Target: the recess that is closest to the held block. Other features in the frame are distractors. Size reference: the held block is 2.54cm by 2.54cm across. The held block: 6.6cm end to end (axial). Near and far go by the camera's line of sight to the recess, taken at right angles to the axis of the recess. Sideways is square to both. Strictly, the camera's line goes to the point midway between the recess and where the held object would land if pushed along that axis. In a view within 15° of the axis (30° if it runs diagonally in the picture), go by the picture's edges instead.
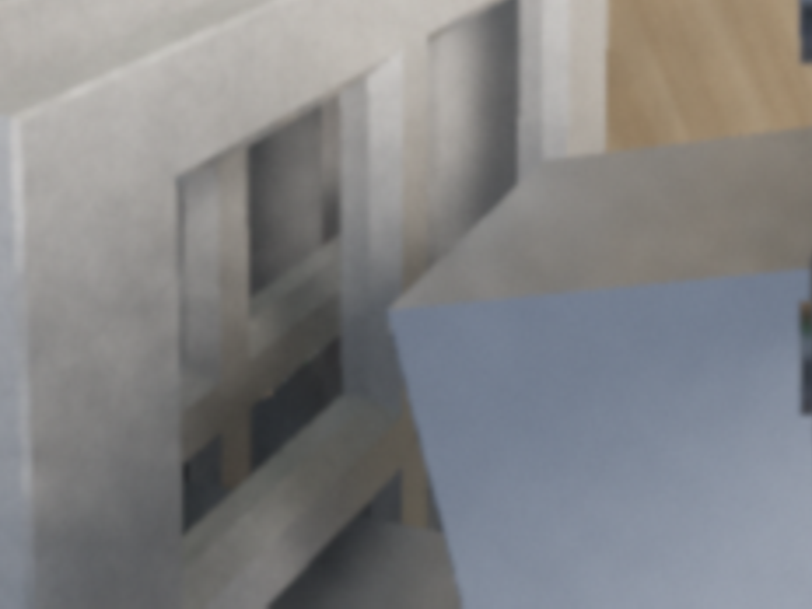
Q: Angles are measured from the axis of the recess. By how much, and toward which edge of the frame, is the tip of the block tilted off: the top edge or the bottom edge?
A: 12° toward the bottom edge
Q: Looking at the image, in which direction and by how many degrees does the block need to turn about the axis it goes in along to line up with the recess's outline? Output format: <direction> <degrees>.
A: clockwise 3
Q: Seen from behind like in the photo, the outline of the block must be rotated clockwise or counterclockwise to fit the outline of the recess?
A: clockwise
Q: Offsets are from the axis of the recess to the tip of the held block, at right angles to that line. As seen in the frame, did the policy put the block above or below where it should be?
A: Below
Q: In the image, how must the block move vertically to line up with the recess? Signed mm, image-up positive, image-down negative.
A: +3.6 mm
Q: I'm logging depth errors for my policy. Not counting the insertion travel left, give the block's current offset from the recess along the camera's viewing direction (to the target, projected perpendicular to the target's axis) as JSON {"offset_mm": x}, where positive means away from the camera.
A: {"offset_mm": -3.2}
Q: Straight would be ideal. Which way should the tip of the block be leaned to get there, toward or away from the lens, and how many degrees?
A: Toward the lens, 7°
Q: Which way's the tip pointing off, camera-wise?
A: Away from the camera.
